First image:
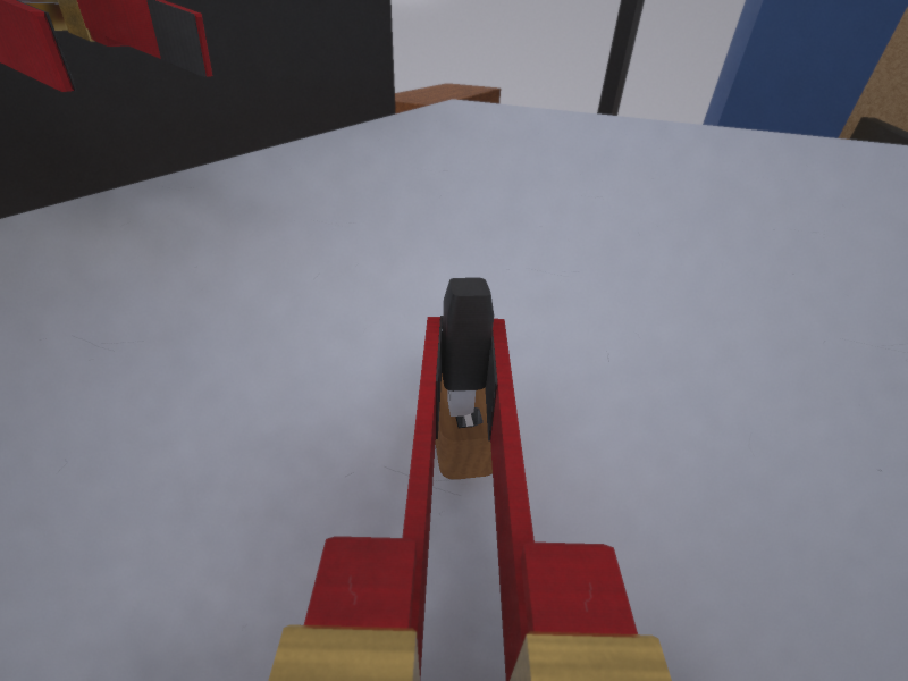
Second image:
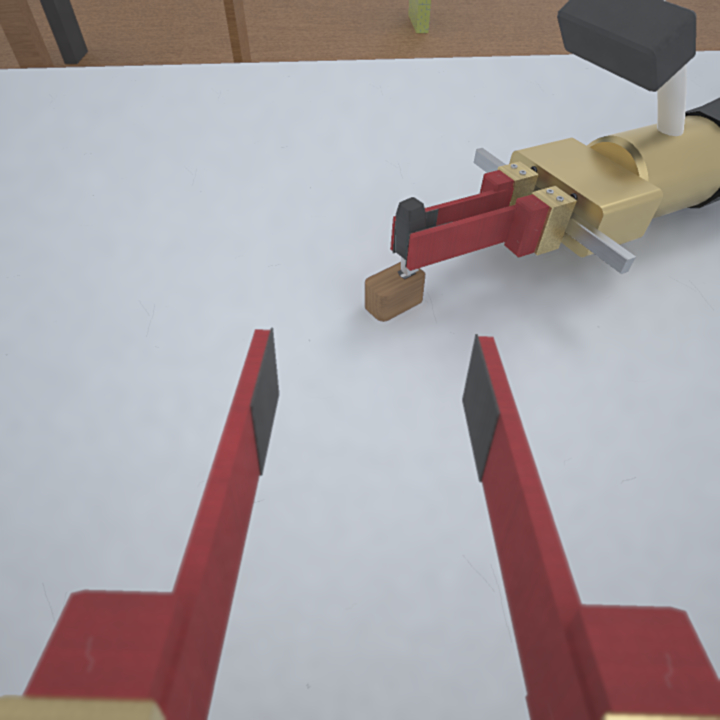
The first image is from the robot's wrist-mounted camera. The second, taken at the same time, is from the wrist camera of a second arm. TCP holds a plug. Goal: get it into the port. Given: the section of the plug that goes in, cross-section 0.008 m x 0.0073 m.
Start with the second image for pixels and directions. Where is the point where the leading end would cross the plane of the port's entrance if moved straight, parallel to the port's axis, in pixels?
(408, 275)

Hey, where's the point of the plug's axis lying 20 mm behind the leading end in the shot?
(409, 240)

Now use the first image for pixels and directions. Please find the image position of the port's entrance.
(468, 416)

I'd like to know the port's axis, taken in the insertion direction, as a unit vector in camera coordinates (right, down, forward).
[-0.04, 0.80, 0.59]

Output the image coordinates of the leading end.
(460, 407)

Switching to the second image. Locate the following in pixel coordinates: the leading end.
(408, 270)

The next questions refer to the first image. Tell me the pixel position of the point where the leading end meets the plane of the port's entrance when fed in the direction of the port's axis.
(460, 416)

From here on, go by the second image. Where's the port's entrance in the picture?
(405, 272)

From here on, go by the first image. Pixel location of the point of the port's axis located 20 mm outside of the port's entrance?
(472, 368)
